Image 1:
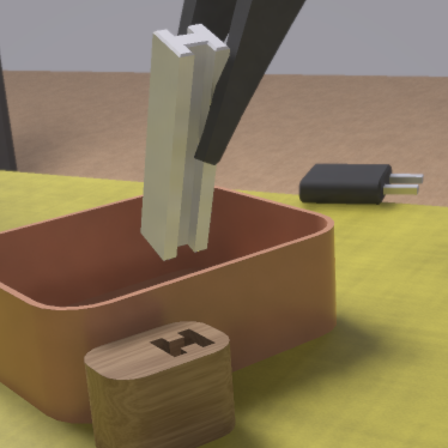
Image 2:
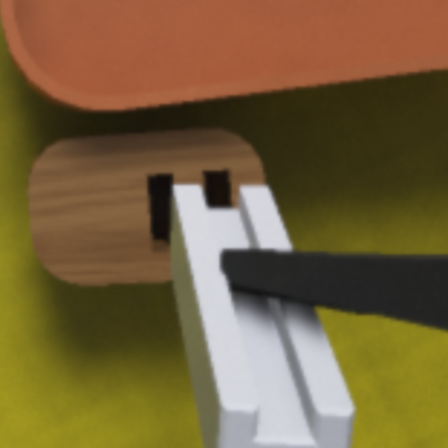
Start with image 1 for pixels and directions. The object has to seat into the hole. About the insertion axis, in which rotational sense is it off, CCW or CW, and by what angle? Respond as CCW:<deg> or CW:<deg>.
CW:4

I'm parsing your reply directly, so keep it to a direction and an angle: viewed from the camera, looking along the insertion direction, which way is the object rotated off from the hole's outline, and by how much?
clockwise 4°

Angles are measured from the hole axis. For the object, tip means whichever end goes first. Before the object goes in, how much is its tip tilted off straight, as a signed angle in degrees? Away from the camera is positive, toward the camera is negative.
+19°

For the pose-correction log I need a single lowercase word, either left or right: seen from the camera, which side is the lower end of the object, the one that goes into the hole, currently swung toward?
left

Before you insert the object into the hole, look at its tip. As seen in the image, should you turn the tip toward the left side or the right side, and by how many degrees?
The right side, 8 degrees
